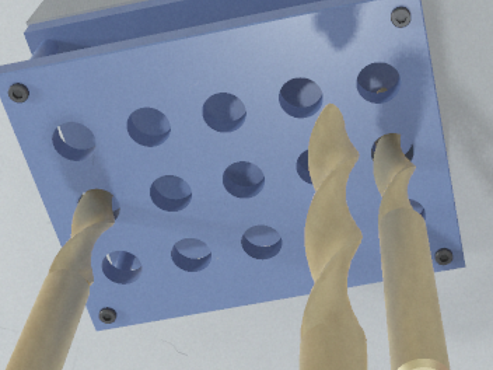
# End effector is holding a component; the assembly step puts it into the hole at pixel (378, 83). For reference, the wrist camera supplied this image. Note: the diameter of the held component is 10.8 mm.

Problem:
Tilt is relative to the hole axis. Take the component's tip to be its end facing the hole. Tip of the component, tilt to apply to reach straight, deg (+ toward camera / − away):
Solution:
-5.9°
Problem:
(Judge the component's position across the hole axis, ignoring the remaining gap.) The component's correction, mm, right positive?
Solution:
11.1 mm
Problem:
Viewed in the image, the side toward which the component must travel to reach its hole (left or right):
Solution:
Right
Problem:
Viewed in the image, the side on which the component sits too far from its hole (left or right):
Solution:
Left
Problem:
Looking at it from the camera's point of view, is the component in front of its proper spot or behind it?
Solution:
front
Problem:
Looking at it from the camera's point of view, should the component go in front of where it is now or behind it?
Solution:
behind
